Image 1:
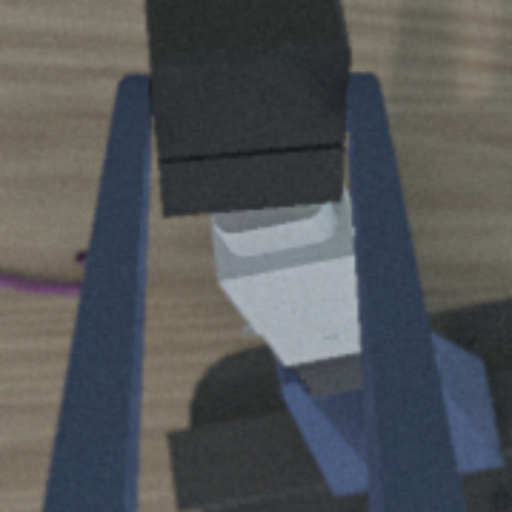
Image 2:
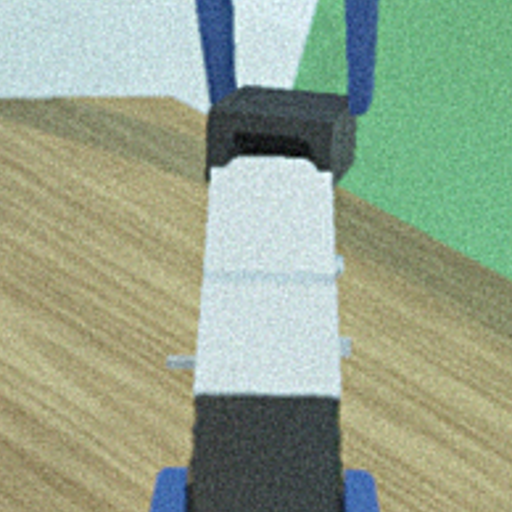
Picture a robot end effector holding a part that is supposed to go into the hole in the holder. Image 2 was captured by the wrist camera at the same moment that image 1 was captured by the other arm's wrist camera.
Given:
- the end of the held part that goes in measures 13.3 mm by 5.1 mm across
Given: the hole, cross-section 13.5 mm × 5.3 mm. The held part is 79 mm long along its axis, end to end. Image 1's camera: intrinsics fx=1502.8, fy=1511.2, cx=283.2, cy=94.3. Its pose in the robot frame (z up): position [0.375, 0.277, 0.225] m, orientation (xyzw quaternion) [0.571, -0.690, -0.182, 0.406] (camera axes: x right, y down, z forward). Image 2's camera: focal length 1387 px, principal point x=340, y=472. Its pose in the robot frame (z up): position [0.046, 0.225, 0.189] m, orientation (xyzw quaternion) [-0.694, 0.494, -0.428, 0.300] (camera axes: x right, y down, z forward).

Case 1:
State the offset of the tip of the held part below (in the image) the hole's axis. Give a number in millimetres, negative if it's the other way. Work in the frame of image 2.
+1

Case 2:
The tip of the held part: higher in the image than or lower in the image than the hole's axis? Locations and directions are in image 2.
Lower

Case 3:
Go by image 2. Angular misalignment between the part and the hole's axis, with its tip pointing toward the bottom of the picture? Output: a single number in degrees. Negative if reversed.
-16.6

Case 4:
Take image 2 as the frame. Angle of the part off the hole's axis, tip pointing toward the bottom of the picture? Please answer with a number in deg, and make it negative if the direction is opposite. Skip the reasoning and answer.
-16.6

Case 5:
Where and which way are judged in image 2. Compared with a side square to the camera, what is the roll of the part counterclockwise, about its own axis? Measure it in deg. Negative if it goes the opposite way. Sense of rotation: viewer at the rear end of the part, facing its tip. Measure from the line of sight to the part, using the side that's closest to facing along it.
0.0

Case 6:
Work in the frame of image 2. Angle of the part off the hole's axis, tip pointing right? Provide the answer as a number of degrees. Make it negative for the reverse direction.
-11.3
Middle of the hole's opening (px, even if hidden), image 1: x=247, y=170
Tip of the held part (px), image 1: x=268, y=206
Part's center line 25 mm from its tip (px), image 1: x=303, y=271
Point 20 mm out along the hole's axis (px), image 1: x=248, y=277
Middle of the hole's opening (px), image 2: x=268, y=152
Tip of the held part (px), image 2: x=271, y=173
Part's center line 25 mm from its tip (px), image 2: x=269, y=270
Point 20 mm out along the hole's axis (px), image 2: x=234, y=182
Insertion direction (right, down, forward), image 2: [0.18, -0.41, 0.90]
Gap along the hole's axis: 8 mm
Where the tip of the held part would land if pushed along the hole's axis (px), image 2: x=283, y=161
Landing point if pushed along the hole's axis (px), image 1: x=268, y=160
